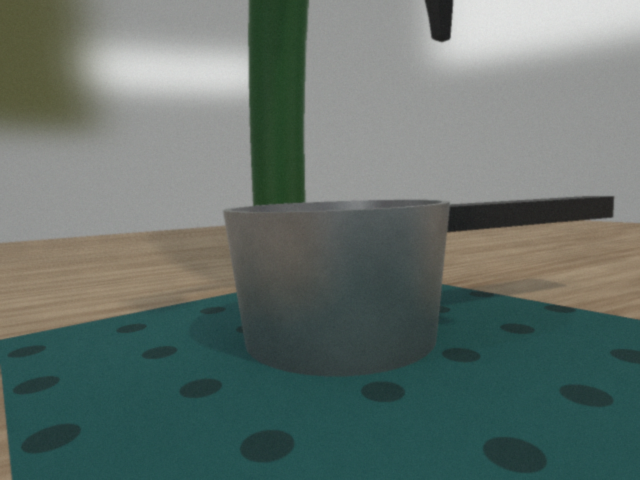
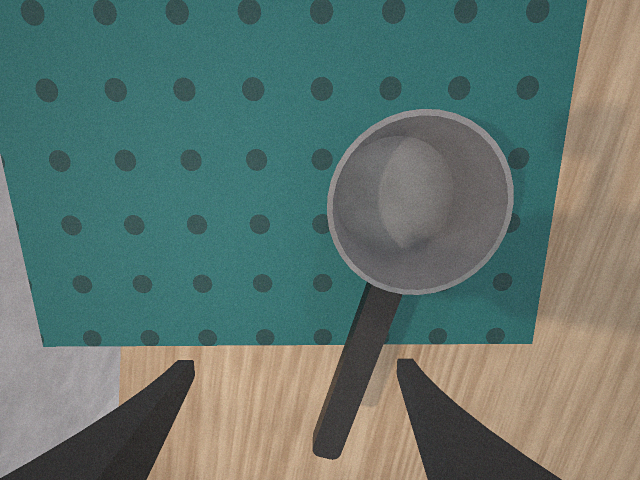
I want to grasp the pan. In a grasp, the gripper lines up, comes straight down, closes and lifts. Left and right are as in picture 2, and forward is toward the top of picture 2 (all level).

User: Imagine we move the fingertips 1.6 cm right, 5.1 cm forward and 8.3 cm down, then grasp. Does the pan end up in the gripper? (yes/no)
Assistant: no

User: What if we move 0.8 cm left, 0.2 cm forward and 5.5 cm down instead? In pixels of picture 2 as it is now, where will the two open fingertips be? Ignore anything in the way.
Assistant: [215, 305] and [360, 304]

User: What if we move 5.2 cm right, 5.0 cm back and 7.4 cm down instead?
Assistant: [321, 366] and [446, 365]

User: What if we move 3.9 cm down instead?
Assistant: [221, 322] and [380, 321]

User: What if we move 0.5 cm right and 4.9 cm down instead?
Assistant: [235, 313] and [385, 312]
